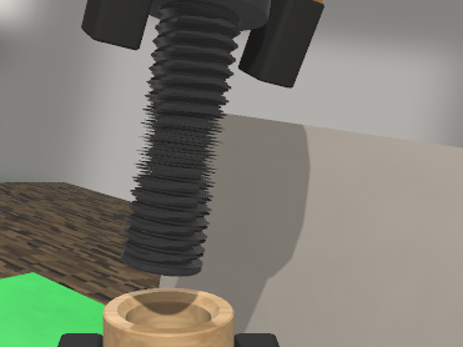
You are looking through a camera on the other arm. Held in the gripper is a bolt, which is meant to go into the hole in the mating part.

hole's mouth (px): (168, 308)
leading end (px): (160, 264)
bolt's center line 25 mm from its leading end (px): (177, 159)
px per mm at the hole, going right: 4.2
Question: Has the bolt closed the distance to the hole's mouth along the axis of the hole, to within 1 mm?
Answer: no
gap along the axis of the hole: 11 mm
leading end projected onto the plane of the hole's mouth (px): (160, 309)
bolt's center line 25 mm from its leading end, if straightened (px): (160, 158)
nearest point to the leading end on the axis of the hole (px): (168, 263)
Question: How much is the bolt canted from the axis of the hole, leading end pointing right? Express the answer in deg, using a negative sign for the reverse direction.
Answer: -9
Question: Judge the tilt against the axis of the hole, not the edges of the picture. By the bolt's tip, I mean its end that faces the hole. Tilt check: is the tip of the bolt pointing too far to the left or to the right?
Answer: left
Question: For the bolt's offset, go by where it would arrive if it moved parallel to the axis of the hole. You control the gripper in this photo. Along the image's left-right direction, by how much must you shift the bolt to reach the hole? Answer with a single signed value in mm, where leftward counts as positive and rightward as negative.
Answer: -2 mm
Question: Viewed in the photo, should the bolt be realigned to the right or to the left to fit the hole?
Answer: Right
